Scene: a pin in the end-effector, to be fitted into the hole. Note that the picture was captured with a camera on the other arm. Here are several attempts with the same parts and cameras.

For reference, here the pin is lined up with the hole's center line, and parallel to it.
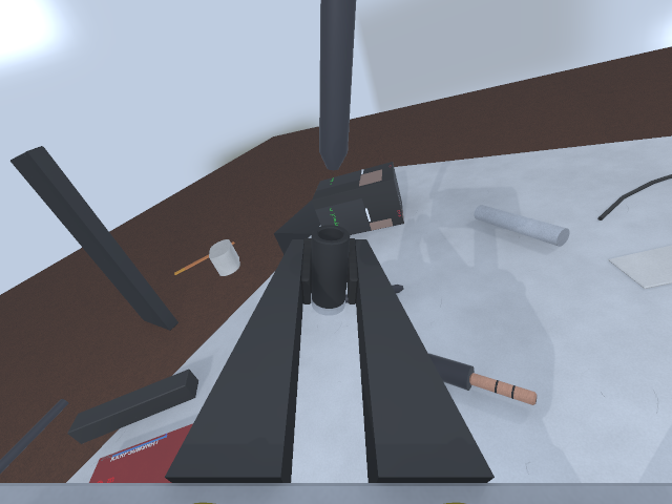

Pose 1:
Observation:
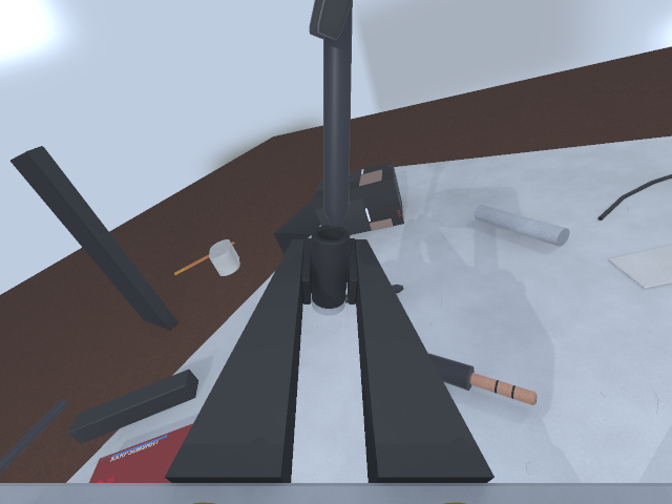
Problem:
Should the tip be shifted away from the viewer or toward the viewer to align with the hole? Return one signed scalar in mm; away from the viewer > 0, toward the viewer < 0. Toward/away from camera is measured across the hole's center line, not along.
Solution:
0
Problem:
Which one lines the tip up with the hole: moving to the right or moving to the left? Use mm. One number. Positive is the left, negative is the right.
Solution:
1
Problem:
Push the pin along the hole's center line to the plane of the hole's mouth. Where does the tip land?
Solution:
(335, 233)
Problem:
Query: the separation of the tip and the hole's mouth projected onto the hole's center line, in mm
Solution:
2

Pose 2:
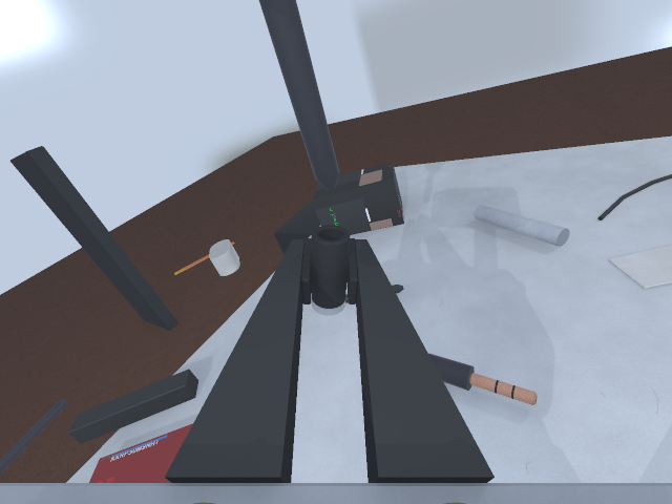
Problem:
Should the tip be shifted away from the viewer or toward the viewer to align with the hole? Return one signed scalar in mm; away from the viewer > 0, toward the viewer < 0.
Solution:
-9
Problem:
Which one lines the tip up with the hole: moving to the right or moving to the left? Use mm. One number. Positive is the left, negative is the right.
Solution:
0
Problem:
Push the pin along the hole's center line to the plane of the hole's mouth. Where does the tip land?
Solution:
(329, 219)
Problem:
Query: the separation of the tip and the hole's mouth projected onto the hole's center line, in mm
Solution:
10

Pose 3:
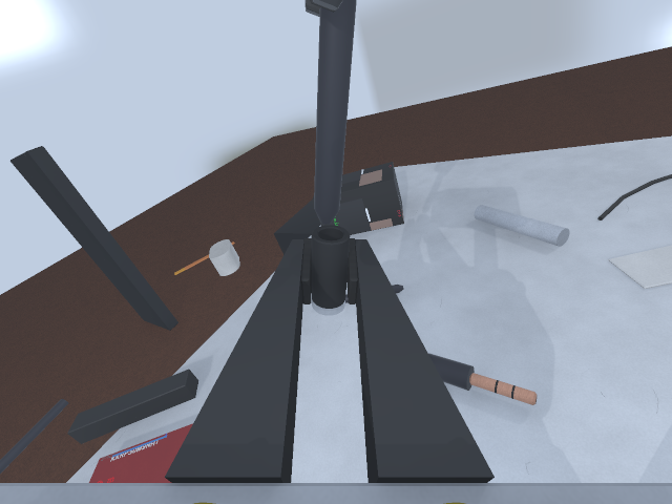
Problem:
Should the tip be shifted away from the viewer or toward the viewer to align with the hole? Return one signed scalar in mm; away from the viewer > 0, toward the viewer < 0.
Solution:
0
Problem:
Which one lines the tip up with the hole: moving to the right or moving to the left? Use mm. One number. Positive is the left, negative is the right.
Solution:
-1
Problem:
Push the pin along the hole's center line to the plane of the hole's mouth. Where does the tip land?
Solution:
(325, 233)
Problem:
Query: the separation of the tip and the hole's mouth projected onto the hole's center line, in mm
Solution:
4

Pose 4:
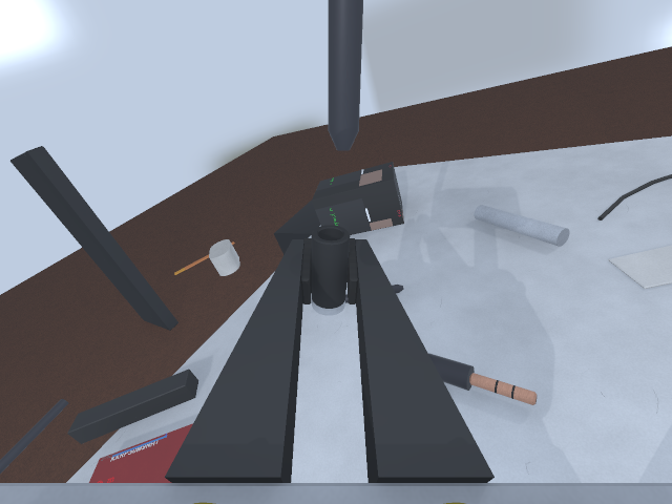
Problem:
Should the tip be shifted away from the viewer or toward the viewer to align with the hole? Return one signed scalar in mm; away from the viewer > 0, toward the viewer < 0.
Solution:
3
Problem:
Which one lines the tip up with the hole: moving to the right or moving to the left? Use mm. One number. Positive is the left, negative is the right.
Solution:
2
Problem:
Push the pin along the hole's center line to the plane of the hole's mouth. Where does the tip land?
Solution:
(338, 240)
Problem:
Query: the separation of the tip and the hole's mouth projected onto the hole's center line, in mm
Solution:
24

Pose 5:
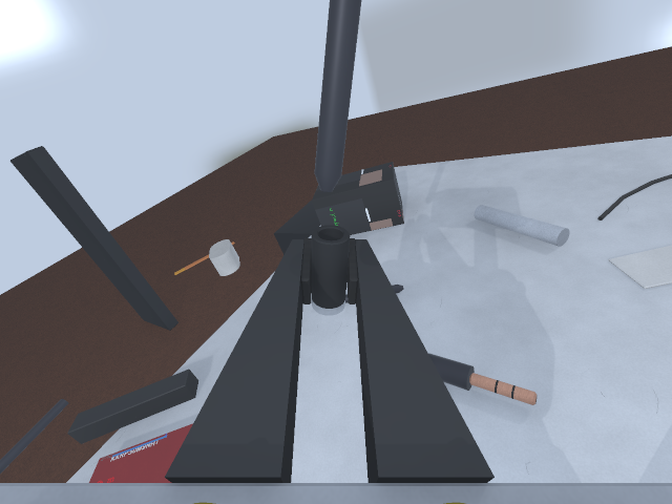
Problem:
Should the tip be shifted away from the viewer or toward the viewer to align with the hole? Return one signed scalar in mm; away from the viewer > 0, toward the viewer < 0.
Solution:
0
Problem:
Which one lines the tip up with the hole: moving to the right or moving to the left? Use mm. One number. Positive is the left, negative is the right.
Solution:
-2
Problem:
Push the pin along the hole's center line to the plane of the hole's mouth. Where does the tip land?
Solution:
(325, 233)
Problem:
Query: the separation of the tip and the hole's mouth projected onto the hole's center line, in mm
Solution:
13
